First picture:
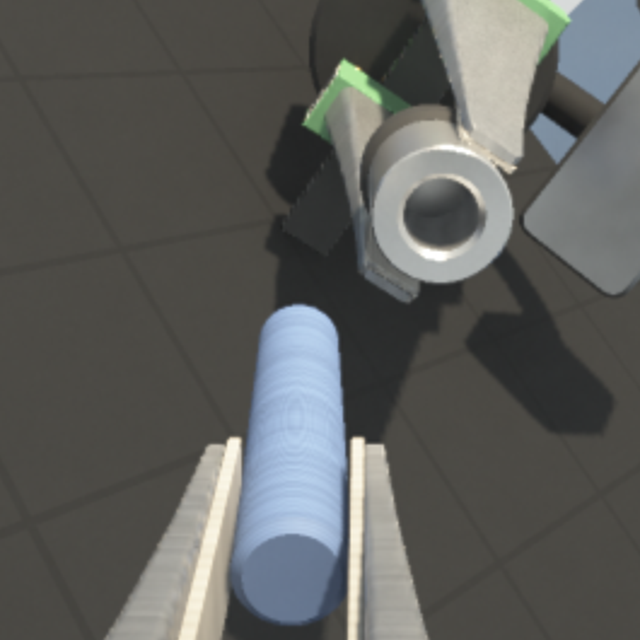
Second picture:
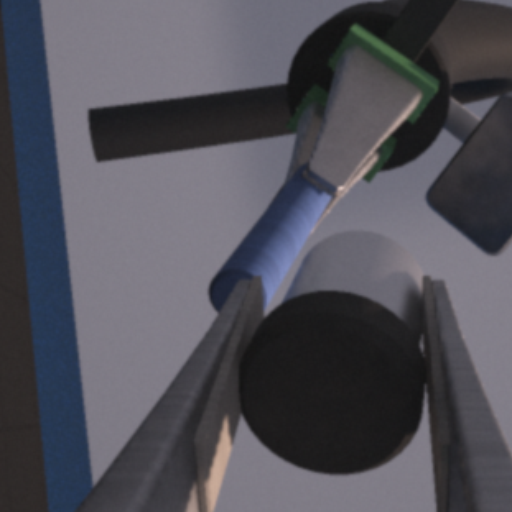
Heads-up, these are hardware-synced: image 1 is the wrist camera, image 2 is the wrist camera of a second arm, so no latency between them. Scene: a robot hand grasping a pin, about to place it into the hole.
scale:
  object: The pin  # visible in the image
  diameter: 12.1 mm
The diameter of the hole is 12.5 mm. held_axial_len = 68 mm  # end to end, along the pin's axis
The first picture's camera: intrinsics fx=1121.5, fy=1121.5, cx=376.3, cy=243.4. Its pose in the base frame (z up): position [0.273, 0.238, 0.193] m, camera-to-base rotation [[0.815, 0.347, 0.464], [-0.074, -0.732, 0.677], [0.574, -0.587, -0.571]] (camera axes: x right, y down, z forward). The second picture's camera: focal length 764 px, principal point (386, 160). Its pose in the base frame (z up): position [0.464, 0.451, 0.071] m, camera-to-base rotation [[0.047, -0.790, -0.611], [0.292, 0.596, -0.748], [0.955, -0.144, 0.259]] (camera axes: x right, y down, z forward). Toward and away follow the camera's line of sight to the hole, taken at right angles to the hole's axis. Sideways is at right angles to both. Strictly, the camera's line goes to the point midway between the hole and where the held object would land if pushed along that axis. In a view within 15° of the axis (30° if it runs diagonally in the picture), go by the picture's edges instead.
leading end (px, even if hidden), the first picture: (298, 340)
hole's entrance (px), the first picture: (441, 216)
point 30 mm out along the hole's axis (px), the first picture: (459, 274)
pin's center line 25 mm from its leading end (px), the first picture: (296, 403)
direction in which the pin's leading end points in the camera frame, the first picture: [-0.06, -0.26, 0.96]
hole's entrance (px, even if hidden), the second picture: (361, 290)
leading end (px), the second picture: (235, 299)
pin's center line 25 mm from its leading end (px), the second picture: (272, 245)
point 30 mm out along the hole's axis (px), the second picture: (381, 224)
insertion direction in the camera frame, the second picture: [-0.11, 0.31, -0.94]
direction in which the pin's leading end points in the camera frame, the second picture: [-0.15, 0.32, -0.94]
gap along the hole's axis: 11 mm
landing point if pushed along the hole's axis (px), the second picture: (217, 328)
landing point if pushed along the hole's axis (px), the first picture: (301, 315)

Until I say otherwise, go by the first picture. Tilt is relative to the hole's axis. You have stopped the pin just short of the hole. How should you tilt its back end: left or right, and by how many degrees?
Left, 2°

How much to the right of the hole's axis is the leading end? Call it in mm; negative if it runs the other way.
-24

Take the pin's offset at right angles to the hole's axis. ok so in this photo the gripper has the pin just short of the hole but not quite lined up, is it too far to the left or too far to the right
too far to the left

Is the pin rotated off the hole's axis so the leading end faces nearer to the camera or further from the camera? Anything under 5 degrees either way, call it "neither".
neither

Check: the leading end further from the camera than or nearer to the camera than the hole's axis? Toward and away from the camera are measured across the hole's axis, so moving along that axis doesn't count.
further

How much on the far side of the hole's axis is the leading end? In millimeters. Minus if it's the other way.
15
